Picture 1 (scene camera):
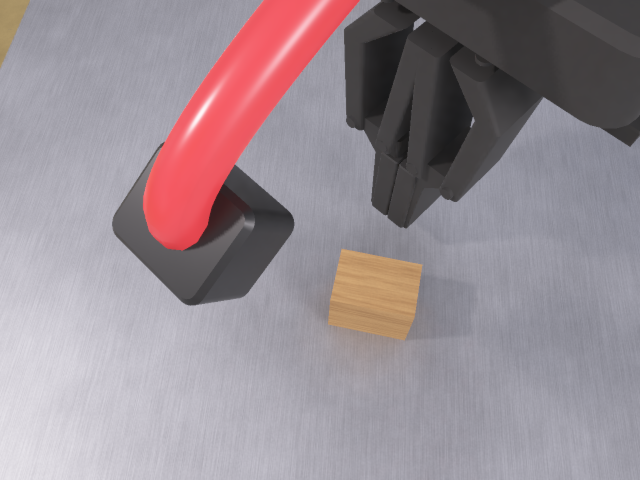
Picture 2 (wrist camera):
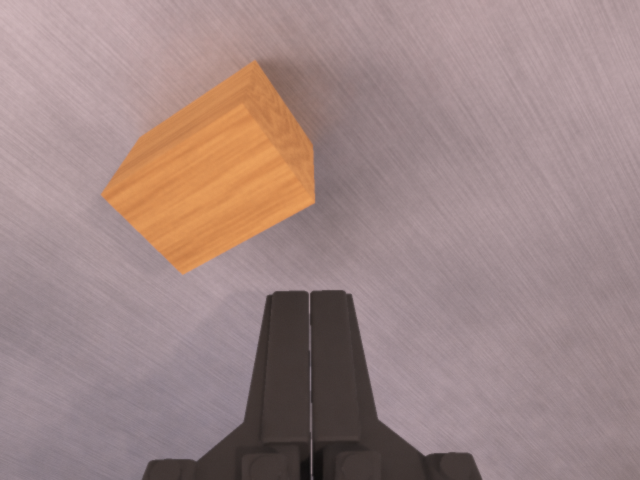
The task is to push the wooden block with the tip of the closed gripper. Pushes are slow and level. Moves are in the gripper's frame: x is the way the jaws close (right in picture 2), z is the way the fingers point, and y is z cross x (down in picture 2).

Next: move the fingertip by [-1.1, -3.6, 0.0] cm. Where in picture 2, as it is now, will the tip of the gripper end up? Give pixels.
[254, 202]

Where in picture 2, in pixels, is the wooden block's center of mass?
[218, 167]

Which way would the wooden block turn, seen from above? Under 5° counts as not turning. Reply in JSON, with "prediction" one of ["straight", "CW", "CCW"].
{"prediction": "CCW"}
